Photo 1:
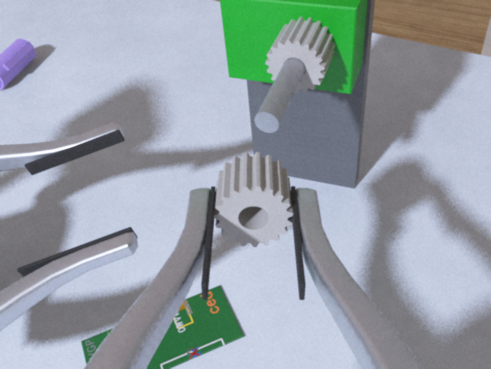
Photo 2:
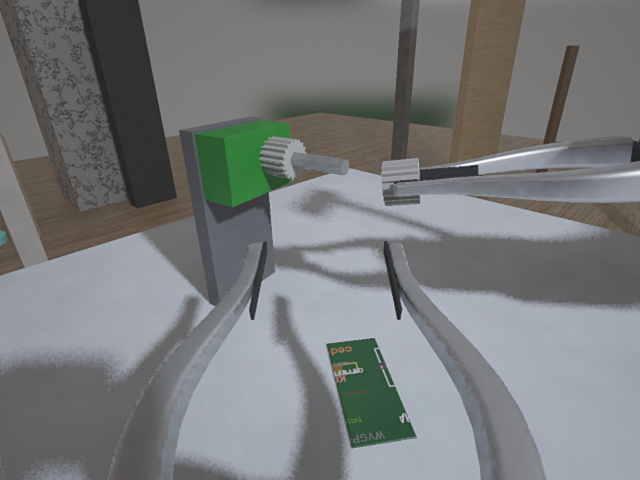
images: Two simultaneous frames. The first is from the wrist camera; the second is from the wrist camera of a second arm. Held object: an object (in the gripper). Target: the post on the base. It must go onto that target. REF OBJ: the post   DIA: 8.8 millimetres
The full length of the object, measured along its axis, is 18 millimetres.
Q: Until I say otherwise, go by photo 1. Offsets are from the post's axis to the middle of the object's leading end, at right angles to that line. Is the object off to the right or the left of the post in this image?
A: The right
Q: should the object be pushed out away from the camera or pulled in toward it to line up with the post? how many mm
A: pulled in toward the camera, 4.8 mm
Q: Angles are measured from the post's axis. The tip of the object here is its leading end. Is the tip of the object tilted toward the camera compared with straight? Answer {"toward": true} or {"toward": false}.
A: {"toward": false}
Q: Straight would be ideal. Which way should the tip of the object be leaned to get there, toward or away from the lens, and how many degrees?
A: Toward the lens, 15.8°
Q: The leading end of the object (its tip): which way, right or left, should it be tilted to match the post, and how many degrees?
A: Right, 14.6°
